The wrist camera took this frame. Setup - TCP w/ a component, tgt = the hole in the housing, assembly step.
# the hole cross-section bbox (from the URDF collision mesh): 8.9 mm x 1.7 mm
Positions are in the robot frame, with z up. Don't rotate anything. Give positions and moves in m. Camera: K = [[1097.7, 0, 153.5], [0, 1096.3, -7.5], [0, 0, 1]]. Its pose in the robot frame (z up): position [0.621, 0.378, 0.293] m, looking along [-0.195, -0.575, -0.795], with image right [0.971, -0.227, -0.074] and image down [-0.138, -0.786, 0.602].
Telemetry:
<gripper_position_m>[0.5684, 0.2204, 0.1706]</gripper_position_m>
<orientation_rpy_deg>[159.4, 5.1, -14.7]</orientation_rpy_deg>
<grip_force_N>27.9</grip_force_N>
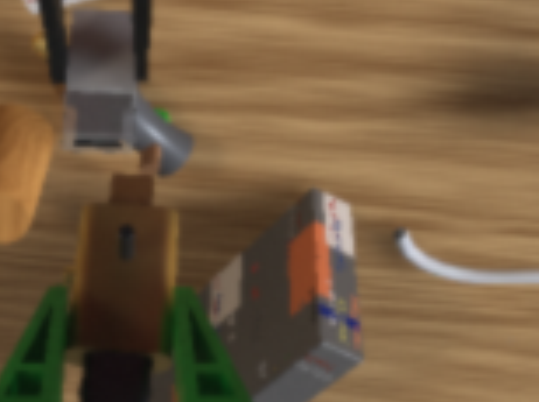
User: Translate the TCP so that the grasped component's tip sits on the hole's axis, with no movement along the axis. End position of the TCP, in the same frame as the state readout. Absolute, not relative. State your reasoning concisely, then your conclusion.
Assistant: Now at [0.5684, 0.2204, 0.1706]
Move by [-0.0039, 0.0118, 0.0026]
x: 0.5684 - 0.0039 = 0.5645
y: 0.2204 + 0.0118 = 0.2322
z: 0.1706 + 0.0026 = 0.1732
Final answer: [0.5645, 0.2322, 0.1732]
